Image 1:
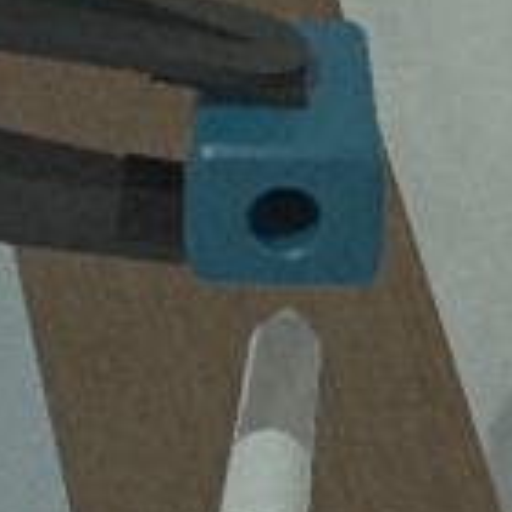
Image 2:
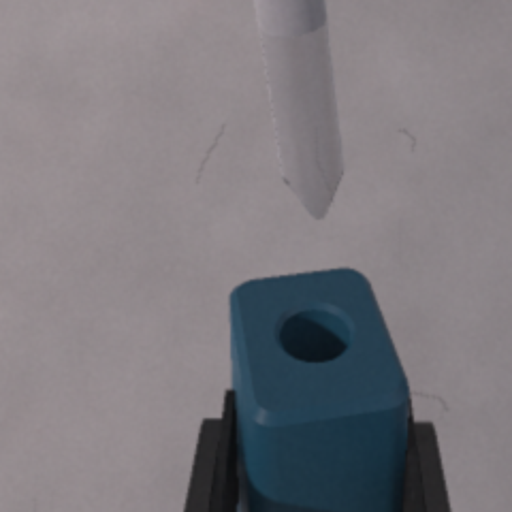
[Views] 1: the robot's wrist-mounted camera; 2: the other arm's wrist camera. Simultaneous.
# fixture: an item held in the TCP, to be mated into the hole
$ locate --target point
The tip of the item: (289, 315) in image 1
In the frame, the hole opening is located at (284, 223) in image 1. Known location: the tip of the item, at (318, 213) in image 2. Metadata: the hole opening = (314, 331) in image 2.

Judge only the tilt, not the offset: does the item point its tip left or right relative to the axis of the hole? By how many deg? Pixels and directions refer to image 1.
right, 4 degrees

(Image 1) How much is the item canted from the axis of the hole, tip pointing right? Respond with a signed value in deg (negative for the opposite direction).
4

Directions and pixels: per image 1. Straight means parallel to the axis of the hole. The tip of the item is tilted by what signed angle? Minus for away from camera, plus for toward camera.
-8°
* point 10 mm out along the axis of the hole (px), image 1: (285, 267)
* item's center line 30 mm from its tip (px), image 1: (270, 466)
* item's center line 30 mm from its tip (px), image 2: (292, 20)
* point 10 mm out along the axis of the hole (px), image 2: (315, 272)
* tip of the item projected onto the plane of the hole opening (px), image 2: (317, 328)
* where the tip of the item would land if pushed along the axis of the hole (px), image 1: (288, 226)

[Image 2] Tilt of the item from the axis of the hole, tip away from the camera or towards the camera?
away

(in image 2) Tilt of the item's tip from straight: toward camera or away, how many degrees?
Away, 6°

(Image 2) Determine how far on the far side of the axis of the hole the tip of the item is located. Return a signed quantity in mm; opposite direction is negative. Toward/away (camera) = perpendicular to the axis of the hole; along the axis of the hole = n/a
0.6
